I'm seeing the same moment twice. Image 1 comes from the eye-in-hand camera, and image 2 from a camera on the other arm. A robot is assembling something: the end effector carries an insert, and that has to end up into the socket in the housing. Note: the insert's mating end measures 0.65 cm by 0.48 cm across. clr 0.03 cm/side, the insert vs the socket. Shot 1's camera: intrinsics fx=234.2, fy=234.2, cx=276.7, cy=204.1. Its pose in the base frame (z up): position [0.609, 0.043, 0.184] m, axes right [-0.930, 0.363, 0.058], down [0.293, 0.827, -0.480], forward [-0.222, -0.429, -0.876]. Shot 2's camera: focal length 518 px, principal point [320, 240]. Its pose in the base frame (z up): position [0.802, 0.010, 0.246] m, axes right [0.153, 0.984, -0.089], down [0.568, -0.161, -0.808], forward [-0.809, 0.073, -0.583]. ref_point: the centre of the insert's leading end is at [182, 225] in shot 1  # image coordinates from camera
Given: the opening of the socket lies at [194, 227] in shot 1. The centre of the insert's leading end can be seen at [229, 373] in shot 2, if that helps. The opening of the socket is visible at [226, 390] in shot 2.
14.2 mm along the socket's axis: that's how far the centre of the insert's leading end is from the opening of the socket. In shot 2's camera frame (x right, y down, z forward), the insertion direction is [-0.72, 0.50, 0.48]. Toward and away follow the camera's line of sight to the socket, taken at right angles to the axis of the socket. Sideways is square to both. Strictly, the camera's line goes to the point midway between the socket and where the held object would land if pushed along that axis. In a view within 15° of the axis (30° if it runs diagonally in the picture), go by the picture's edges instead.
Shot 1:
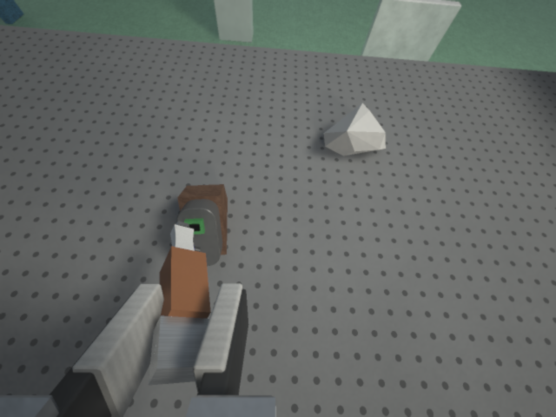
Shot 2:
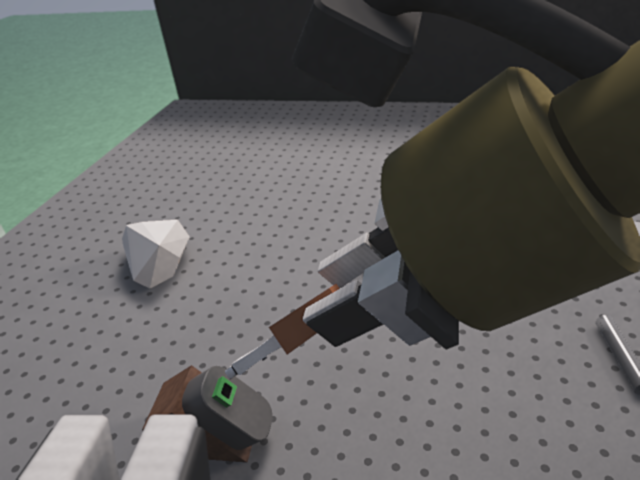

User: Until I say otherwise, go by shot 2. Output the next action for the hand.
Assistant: Swing the insert's tail end 4 degrees toward the bottom of the picture and 15 degrees nearer to the camera, pivoting on its tip. Roll it 30 degrees anticlockwise, as seen from its tail end. Shift the insert 6.4 mm toward the bottom of the picture and 7.3 mm further from the camera. Then guide it straight in.
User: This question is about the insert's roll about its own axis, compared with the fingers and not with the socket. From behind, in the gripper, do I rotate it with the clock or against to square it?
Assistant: against
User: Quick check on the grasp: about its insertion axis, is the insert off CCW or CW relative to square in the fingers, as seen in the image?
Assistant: CW
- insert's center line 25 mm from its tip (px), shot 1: [182, 252]
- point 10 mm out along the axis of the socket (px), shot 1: [190, 235]
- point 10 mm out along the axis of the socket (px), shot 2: [239, 383]
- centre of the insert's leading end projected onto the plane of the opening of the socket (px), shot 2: [211, 384]
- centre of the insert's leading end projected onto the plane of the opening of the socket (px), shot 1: [188, 215]
